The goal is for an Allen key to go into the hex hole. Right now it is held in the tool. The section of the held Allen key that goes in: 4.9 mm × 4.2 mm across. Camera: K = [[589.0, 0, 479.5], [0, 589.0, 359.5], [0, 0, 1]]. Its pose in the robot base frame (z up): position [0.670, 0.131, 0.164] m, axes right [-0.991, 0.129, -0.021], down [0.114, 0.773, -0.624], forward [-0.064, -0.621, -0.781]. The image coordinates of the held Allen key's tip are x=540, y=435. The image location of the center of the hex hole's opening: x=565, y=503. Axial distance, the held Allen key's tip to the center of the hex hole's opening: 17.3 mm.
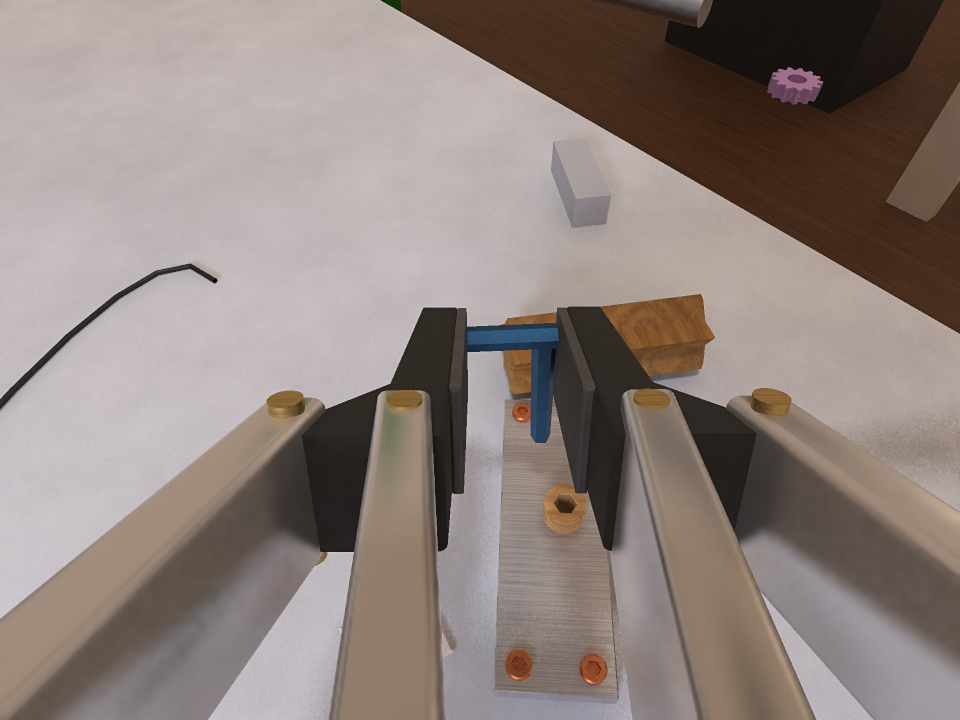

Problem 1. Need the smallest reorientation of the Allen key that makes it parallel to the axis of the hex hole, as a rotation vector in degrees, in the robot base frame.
[5, -3, 0]
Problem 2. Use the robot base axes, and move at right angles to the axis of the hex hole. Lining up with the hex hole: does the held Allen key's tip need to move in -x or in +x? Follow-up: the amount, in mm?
-x, 5.6 mm
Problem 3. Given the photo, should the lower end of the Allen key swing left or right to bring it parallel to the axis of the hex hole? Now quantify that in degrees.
Left, 1 deg
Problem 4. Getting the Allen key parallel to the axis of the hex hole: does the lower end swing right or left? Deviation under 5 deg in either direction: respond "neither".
neither
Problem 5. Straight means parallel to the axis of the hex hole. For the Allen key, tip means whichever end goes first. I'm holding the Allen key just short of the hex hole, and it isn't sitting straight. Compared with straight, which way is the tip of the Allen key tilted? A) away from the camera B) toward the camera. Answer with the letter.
A
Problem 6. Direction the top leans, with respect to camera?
Toward the camera.
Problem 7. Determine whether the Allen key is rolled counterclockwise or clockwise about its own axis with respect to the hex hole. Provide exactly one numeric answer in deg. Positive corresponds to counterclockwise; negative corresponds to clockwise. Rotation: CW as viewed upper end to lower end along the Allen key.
+3
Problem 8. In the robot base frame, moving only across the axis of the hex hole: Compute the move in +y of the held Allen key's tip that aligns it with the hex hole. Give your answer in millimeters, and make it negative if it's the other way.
+10.7
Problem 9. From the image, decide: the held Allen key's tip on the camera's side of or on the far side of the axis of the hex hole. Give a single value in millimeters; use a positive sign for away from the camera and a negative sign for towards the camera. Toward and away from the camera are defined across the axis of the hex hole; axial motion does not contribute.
+8.2
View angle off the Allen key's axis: 26 deg
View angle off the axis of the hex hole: 26 deg
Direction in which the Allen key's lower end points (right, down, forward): [0.07, 0.55, 0.83]
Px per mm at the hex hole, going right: 3.9
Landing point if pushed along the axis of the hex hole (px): x=536, y=469
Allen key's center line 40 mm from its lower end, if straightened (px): x=552, y=327
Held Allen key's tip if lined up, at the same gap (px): x=572, y=471
